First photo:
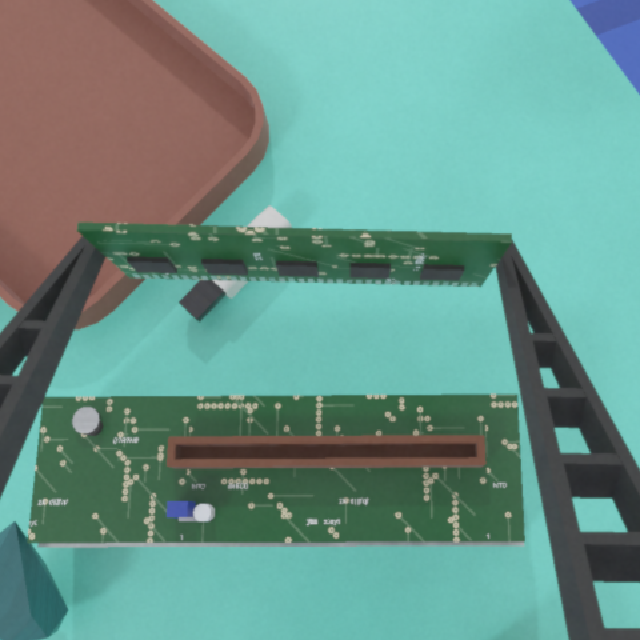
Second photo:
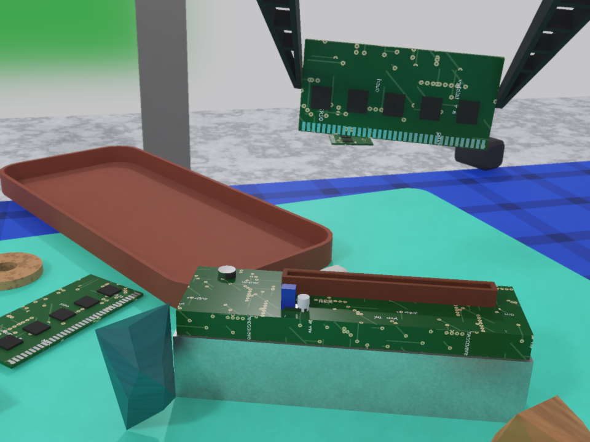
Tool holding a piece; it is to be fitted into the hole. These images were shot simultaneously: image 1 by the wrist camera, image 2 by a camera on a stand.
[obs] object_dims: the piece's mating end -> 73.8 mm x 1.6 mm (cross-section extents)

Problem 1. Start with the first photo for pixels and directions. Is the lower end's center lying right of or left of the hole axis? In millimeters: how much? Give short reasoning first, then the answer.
Lower end at (306, 279), hole at (325, 450)
Gap along the axis ≈ 45.2 mm
Pushed straight in, it lands at (322, 326)
Its miss has a component of 4.9 px left
Scale that way ≈ 3.91 px/mm
Offset = 4.9 / 3.91 = 1.3 mm
=> left, 1.3 mm

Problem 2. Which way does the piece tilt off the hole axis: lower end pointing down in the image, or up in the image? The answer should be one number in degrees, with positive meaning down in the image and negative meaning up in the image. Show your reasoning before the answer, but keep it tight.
Lower end at (306, 279)
30 mm back along its center line: (297, 241)
If it were straight, that would be at (290, 232)
The difference has a component of 8.8 px down in the image
At about 5.36 px/mm, that's 8.8 / 5.36 = 1.6 mm
Its rear end leans asin(1.6 / 30) = 3° that way, so its lower end points up in the image
=> -3

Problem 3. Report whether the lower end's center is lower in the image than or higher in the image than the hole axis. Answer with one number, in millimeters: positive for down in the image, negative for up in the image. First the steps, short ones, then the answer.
Lower end at (306, 279), hole at (325, 450)
Gap along the axis ≈ 45.2 mm
Pushed straight in, it lands at (322, 326)
Its miss has a component of 124.0 px up in the image
Scale that way ≈ 3.9 px/mm
Offset = 124.0 / 3.9 = 31.8 mm
=> -31.8

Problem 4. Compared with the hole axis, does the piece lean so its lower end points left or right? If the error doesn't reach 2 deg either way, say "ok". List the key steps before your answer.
Lower end at (306, 279)
30 mm back along its center line: (297, 241)
If it were straight, that would be at (290, 232)
The difference has a component of 7.8 px right
At about 5.65 px/mm, that's 7.8 / 5.65 = 1.4 mm
Its rear end leans asin(1.4 / 30) = 3° that way, so its lower end points left
=> left

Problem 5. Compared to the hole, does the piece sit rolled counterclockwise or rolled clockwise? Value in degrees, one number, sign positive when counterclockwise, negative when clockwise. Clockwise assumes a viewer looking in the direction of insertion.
-1
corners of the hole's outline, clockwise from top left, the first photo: (175, 444), (477, 442), (477, 457), (174, 458)
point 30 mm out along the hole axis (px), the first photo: (315, 439)
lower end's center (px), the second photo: (391, 140)
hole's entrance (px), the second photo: (388, 279)
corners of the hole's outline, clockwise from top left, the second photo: (288, 270), (490, 283), (491, 288), (287, 274)
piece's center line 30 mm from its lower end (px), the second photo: (401, 63)
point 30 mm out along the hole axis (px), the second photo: (394, 204)
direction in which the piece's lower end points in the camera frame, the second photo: [-0.07, 0.90, 0.43]
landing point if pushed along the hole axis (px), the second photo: (382, 245)

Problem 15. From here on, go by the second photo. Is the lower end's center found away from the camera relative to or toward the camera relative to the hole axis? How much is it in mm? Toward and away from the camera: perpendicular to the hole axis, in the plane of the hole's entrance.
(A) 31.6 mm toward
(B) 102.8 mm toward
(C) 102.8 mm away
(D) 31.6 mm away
D

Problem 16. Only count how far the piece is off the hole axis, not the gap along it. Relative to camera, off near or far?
Far

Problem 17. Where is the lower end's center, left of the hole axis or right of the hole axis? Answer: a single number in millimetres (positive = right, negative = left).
-3.3

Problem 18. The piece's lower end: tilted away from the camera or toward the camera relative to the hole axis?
away
